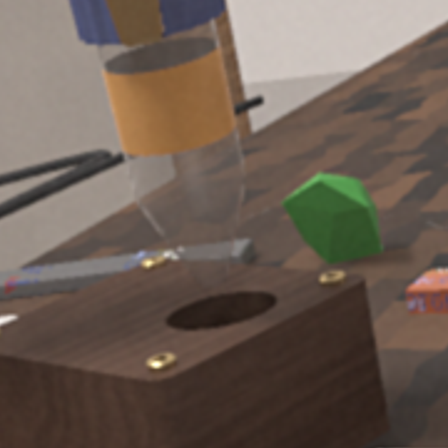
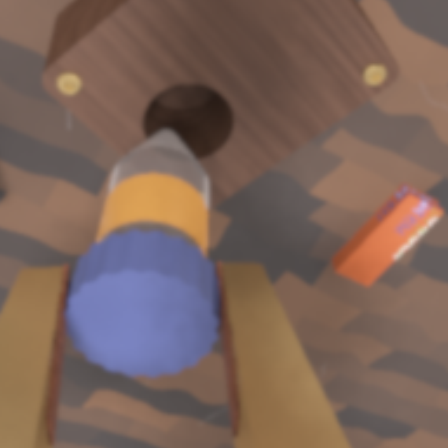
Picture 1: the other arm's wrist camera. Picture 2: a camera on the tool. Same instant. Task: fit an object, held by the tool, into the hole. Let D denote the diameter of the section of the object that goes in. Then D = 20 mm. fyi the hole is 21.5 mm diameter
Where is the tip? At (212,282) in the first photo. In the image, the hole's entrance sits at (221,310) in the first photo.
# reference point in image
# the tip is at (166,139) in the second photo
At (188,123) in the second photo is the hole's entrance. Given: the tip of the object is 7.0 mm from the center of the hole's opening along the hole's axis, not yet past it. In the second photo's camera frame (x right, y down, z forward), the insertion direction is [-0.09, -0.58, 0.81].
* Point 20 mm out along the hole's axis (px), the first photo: (198,205)
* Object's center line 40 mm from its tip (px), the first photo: (161,61)
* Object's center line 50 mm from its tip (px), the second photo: (144,300)
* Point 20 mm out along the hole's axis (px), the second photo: (193,173)
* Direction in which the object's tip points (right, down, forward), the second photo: [0.01, -0.58, 0.82]
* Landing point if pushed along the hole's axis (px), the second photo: (165,122)
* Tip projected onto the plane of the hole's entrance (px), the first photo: (220,318)

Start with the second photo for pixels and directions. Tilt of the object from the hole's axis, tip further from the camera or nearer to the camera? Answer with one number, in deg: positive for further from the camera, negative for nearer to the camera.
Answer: +1
